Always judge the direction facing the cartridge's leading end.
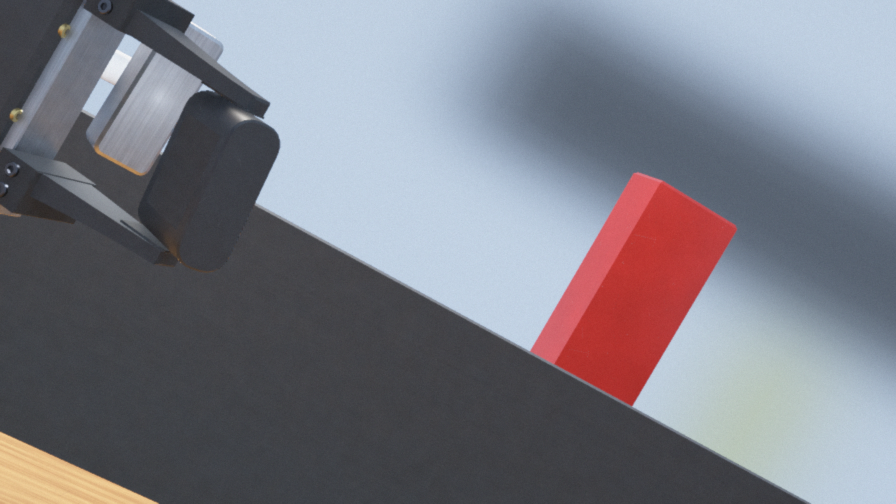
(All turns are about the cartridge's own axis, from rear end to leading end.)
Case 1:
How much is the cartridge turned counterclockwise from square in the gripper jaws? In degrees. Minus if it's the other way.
+5

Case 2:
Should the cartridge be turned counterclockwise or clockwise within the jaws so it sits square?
Clockwise
